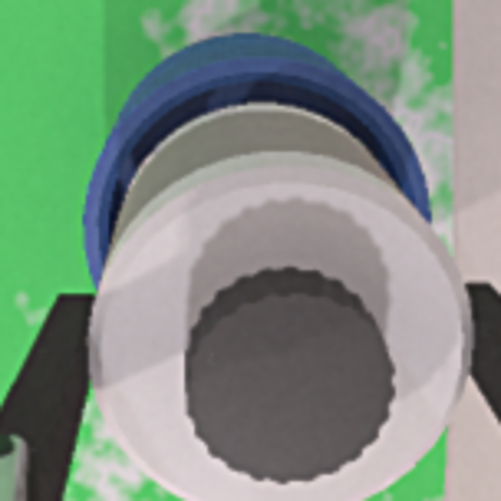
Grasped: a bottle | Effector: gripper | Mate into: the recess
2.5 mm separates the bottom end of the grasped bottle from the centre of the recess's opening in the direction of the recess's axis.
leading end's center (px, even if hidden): (259, 240)
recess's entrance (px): (258, 231)
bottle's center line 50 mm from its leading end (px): (276, 325)
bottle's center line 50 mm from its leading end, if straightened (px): (277, 325)
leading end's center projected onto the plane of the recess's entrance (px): (258, 237)

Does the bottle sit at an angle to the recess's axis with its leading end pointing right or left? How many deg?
0 degrees

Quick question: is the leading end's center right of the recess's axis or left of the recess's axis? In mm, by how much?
left, 0.3 mm

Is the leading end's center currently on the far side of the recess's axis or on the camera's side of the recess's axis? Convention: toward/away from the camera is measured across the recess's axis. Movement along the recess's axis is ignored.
far side
